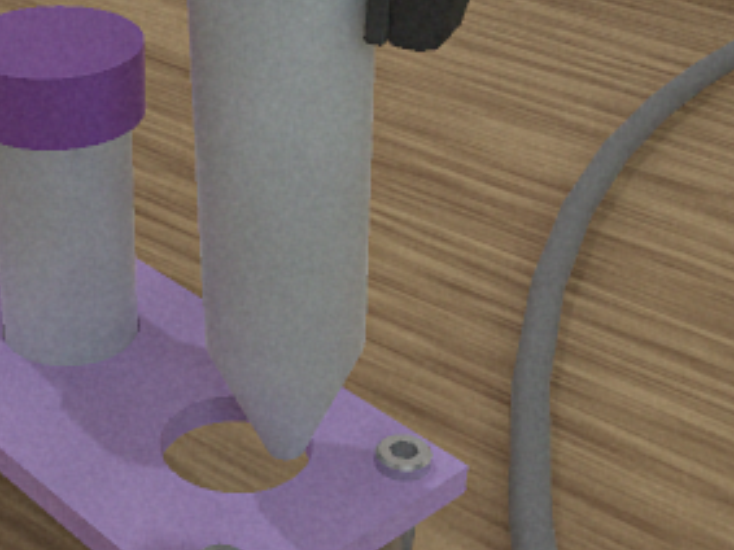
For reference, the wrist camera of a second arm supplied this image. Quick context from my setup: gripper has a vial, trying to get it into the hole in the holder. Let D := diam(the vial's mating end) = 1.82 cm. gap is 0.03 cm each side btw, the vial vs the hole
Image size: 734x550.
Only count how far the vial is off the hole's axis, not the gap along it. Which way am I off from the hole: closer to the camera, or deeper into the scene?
Closer to the camera.
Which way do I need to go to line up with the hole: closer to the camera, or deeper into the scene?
Deeper into the scene.
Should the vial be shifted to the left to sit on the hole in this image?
Yes
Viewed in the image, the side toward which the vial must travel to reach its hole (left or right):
Left
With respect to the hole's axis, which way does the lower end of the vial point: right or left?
right
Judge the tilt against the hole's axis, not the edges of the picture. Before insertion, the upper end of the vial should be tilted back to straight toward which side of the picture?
Right
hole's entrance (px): (235, 442)
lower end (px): (285, 447)
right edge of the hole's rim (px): (312, 445)
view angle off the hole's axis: 51°
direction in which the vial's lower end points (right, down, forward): [0.05, 0.80, 0.60]
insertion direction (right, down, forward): [0.01, 0.81, 0.59]
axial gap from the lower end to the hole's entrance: 0.3 mm
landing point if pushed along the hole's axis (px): (285, 449)
